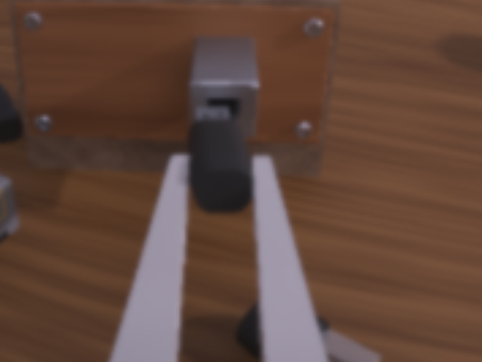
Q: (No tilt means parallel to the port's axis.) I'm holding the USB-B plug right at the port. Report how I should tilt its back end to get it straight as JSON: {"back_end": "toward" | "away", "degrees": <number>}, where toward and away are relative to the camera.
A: {"back_end": "away", "degrees": 11}
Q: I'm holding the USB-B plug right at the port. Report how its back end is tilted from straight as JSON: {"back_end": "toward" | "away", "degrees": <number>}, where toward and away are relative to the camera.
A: {"back_end": "toward", "degrees": 11}
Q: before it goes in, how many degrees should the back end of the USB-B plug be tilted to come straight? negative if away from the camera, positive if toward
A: -11°
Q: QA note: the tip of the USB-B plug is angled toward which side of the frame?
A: Left
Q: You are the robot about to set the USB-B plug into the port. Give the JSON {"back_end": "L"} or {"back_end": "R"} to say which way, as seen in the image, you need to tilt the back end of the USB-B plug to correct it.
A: {"back_end": "L"}
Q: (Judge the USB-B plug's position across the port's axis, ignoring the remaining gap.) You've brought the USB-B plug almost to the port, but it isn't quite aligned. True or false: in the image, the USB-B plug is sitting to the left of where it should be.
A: True
